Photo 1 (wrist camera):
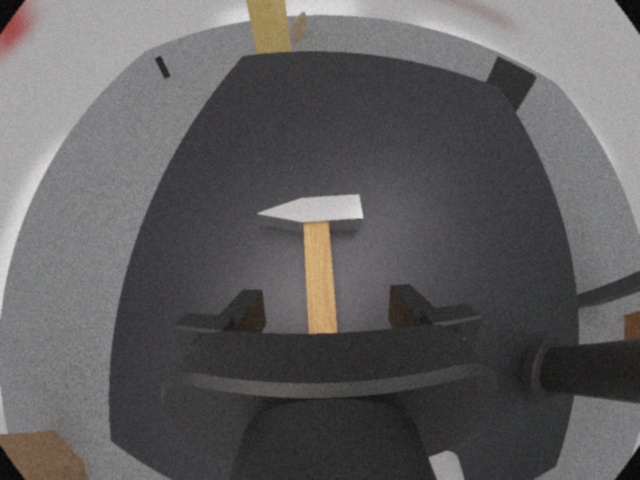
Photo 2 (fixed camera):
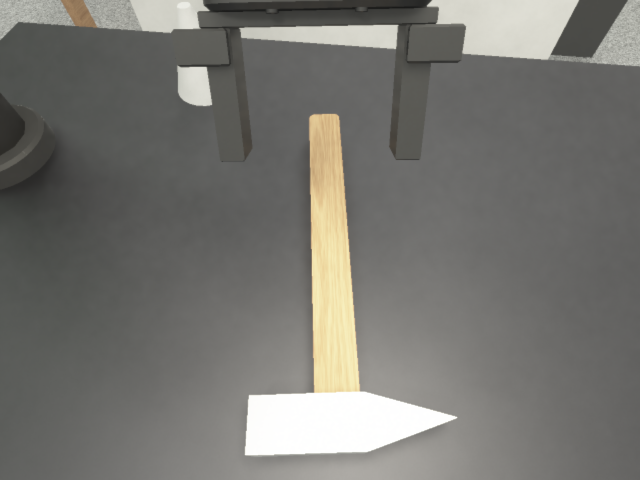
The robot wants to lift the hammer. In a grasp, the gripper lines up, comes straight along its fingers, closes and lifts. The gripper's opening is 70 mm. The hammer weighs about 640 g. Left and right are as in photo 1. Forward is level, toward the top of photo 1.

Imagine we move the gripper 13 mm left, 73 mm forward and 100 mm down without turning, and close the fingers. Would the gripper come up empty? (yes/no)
no

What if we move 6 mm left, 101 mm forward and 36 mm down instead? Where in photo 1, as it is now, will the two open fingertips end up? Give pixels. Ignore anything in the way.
(278, 191) and (359, 188)

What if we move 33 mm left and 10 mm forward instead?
(213, 287) and (329, 286)
